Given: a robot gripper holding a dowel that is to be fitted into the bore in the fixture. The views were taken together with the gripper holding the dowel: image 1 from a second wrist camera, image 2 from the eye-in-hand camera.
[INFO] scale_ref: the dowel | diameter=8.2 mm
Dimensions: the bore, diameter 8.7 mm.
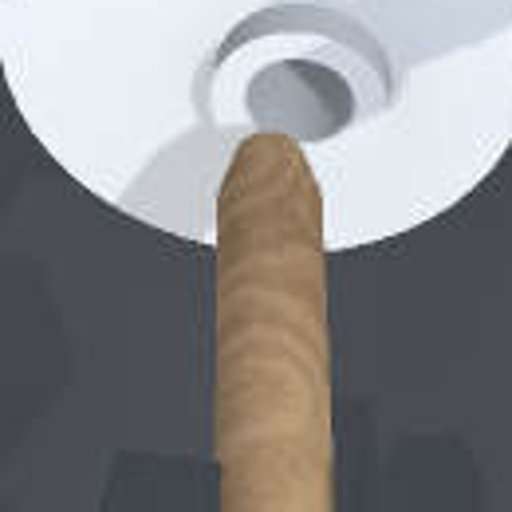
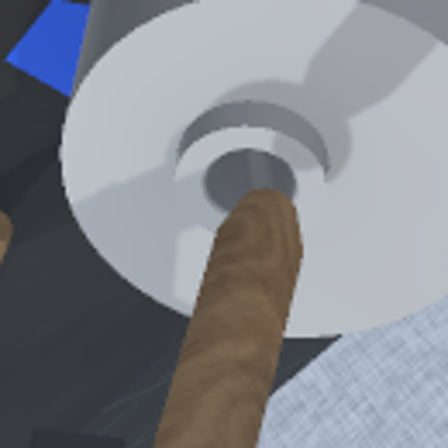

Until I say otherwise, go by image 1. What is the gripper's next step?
Swing the dowel's back end 6 deg to the left, pivoting on its tip. Move the dowel 2 mm to the right and 2 mm nearer to the camera. Then guide it straight in.
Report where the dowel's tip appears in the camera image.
[269, 157]
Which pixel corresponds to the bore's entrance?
[299, 104]
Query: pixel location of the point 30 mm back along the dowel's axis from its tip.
[273, 436]
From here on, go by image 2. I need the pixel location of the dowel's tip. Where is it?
[268, 211]
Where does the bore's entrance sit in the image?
[250, 185]
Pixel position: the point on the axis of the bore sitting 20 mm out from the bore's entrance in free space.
[235, 334]
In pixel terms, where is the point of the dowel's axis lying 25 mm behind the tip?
[216, 403]
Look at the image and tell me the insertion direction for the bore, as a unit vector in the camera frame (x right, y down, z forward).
[0.14, -0.74, 0.66]
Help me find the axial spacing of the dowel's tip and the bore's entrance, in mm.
5 mm
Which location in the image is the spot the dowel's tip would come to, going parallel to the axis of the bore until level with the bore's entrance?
[271, 175]
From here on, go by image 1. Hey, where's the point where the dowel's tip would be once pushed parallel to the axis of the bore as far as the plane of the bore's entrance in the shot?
[275, 117]
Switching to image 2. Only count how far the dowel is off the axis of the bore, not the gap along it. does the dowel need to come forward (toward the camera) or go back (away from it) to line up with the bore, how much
back, 2 mm
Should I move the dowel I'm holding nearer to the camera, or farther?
I should move it farther.
